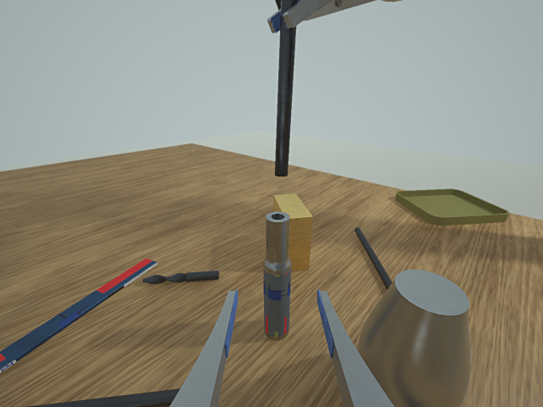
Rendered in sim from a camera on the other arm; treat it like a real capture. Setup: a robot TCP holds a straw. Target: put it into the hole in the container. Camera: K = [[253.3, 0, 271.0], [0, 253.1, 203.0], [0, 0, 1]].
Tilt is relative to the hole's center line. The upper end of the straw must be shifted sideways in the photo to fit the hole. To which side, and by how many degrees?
Left, 2°
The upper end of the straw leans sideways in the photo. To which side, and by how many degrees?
Right, 2°
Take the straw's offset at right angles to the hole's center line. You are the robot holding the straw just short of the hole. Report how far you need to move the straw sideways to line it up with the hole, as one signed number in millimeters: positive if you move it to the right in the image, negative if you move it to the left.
-1.8 mm
